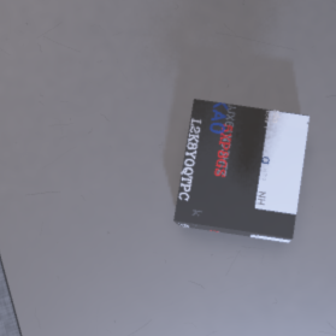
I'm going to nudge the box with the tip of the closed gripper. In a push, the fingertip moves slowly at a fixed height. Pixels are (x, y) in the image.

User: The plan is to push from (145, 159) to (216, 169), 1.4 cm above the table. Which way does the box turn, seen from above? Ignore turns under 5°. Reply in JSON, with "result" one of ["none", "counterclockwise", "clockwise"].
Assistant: {"result": "none"}
